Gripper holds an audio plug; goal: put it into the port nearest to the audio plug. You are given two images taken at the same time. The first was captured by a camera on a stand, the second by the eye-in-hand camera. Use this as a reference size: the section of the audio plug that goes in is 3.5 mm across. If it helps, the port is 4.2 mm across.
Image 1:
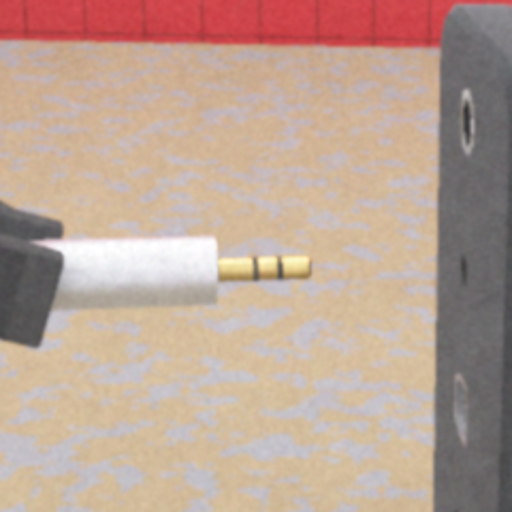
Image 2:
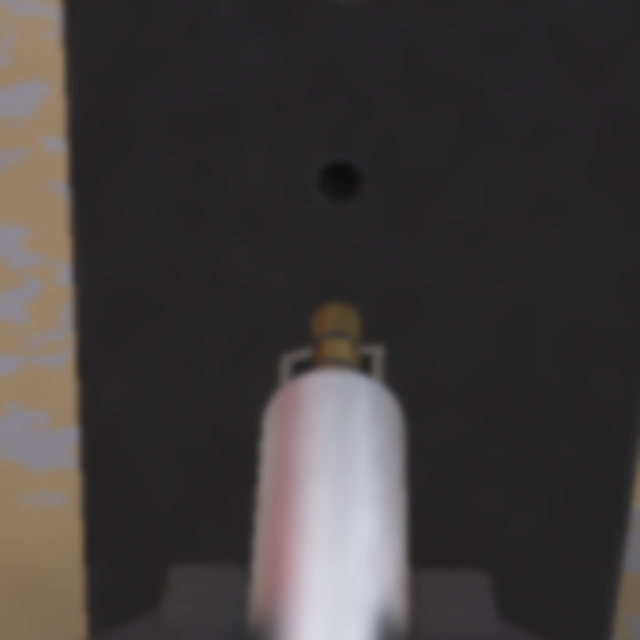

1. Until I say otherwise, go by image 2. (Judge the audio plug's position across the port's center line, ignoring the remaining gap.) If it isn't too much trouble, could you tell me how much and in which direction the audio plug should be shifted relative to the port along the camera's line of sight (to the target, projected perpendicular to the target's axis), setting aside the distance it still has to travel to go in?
1.0 mm away from the camera
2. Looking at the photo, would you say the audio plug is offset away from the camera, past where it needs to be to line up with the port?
No
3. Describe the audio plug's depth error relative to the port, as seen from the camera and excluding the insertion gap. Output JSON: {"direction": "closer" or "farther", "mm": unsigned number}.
{"direction": "closer", "mm": 1.0}
